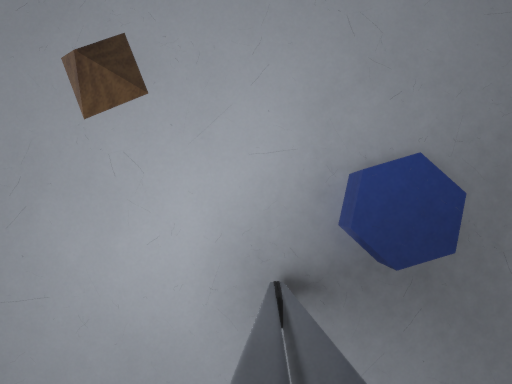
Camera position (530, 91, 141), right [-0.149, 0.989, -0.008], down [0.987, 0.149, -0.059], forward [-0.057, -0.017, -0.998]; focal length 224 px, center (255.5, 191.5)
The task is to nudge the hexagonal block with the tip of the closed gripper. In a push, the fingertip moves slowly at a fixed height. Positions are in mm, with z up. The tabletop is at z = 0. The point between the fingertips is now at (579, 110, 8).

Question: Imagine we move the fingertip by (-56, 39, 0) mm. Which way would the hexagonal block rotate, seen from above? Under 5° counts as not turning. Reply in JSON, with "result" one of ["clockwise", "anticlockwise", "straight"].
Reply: {"result": "clockwise"}

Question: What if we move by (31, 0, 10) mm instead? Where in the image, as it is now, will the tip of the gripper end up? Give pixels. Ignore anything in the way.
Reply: (269, 361)

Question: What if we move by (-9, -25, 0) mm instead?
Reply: (236, 272)
